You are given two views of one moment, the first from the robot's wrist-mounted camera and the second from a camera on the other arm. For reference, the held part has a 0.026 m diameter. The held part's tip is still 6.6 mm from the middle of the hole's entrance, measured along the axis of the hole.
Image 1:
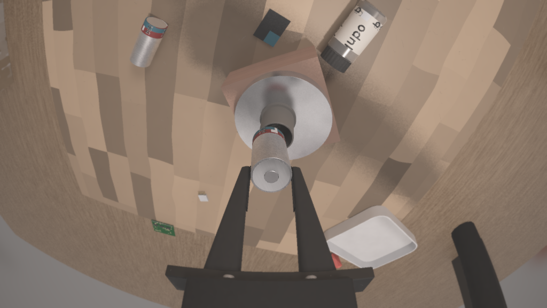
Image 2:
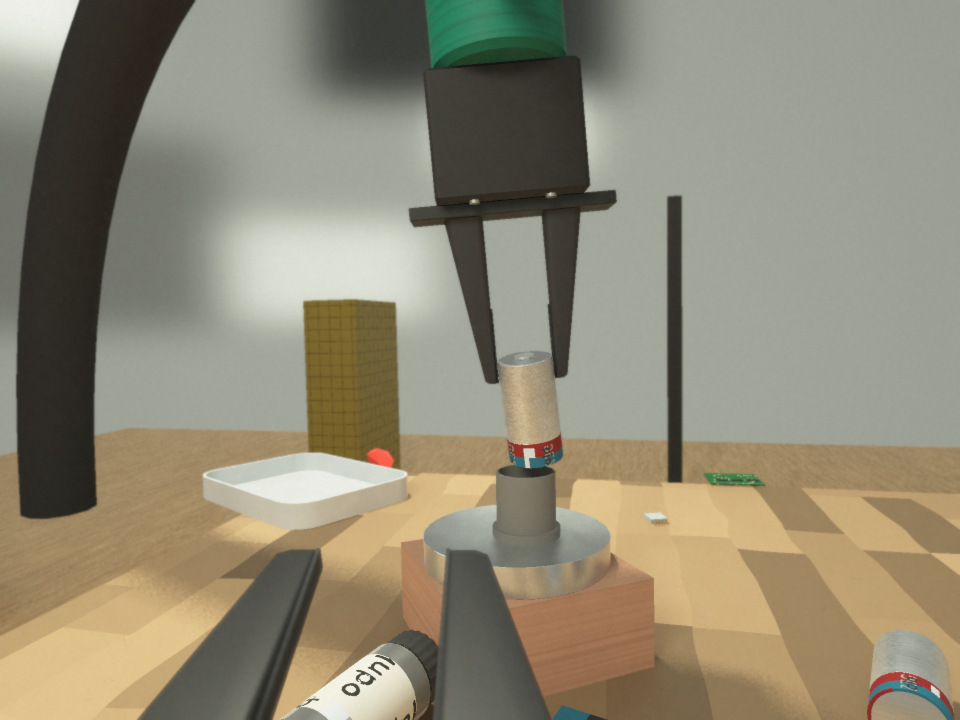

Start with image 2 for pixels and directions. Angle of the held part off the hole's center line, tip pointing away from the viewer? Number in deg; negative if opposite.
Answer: 11

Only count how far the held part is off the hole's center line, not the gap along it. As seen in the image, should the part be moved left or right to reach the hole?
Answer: Left

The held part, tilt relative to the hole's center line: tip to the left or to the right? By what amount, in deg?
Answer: 6° right

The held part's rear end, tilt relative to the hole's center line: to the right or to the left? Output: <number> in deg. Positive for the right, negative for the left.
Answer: -6
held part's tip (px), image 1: [268, 141]
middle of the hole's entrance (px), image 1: [276, 137]
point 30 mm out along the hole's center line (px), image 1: [273, 161]
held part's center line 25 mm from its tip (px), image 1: [269, 156]
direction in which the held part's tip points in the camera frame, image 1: [-0.05, -0.47, 0.88]
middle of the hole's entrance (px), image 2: [525, 470]
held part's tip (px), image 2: [536, 457]
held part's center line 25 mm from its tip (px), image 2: [530, 408]
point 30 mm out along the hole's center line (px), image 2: [524, 409]
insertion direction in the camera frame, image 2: [0.02, 1.00, 0.06]
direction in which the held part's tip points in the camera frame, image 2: [0.13, 0.96, 0.24]
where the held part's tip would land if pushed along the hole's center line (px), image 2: [536, 470]
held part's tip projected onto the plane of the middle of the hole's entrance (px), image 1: [269, 137]

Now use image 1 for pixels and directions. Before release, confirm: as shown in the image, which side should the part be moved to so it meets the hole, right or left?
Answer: Right

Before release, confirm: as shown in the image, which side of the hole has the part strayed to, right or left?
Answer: Left
